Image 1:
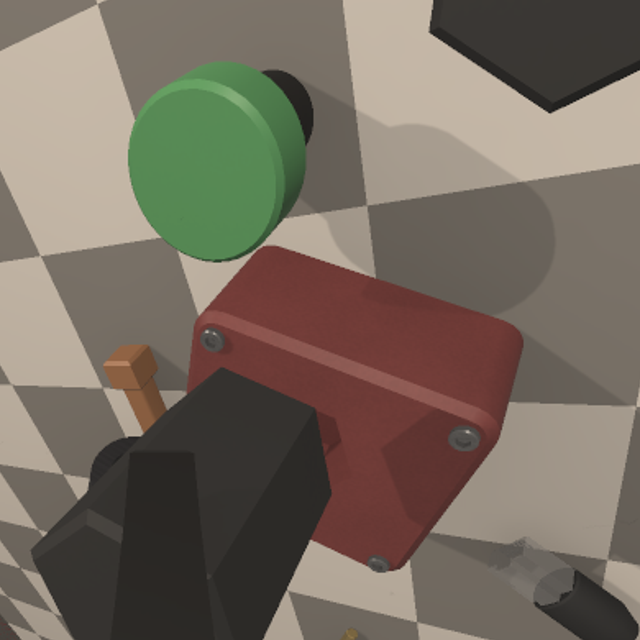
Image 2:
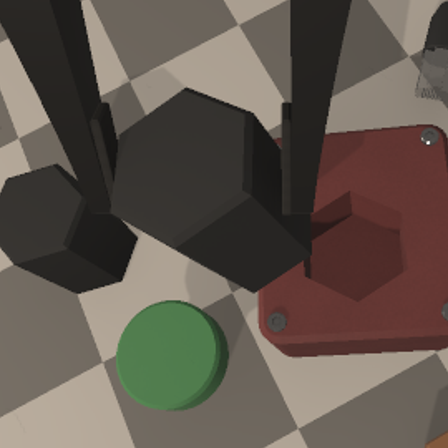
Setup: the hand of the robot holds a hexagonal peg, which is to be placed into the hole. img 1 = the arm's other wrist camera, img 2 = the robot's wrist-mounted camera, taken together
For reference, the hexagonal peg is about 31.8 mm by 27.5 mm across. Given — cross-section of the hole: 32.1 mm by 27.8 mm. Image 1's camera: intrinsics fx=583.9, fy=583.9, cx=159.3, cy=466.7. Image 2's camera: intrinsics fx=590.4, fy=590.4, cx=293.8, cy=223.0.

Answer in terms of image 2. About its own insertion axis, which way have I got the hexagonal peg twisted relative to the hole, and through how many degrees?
Clockwise, through 2.0 degrees.

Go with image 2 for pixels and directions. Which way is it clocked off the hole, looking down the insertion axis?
Clockwise

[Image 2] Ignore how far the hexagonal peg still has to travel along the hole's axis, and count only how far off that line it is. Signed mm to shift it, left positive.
-21.9 mm

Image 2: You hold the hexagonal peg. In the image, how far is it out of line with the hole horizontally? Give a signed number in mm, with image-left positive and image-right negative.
+21.9 mm

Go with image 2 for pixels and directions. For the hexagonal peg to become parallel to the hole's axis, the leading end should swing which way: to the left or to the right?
Left

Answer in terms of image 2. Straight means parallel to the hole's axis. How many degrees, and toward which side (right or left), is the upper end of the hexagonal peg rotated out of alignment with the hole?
9.4° to the left
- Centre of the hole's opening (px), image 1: [283, 447]
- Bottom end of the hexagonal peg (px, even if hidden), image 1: [246, 448]
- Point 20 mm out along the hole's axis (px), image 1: [246, 510]
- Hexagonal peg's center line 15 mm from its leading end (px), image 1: [210, 500]
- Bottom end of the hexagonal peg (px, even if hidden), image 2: [257, 229]
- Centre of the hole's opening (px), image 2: [353, 244]
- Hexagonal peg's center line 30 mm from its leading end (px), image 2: [201, 181]
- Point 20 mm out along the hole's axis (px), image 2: [350, 219]
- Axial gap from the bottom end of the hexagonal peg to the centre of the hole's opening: 24.0 mm
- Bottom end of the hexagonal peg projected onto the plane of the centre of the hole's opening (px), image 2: [273, 257]
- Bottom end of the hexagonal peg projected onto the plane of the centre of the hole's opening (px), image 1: [297, 368]

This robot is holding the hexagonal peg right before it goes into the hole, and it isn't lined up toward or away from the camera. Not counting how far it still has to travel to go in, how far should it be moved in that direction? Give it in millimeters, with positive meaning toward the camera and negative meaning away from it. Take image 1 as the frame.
-21.5 mm

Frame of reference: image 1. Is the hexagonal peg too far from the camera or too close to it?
Too close to the camera, by 21.5 mm.
